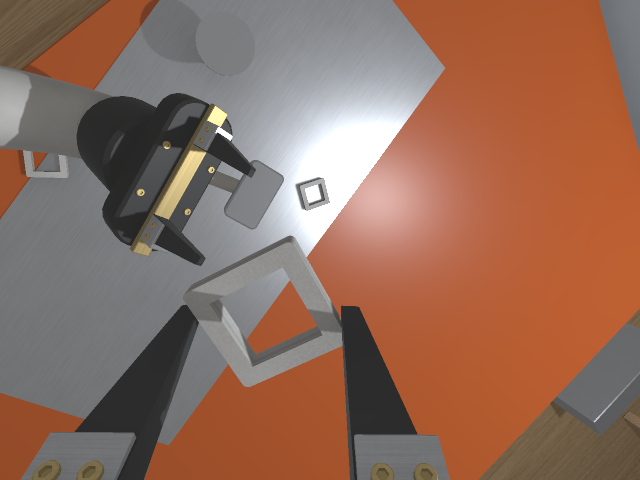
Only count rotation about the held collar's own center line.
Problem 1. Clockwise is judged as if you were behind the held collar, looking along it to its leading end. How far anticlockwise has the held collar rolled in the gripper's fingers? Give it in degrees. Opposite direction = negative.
28
